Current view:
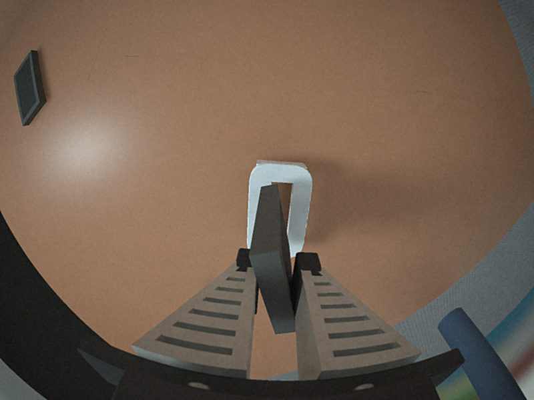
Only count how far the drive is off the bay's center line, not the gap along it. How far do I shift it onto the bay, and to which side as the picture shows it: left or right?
2 mm to the right
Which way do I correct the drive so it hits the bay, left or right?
right
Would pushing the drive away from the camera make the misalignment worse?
No
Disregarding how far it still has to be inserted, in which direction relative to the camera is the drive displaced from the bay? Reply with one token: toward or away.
toward
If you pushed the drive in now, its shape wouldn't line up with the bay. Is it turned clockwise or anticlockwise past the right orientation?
It's turned anticlockwise past it.
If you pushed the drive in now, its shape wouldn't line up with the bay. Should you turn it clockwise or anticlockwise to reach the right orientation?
Turn it clockwise.
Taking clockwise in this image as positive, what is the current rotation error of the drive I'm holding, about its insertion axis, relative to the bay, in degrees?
-15°
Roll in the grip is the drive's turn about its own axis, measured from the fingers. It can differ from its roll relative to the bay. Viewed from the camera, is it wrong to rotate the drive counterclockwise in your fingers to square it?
Yes
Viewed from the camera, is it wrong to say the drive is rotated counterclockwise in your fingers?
No
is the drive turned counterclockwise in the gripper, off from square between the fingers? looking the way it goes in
yes
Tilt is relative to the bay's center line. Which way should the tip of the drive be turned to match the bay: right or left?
Left
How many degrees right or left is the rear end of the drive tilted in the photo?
2° left.
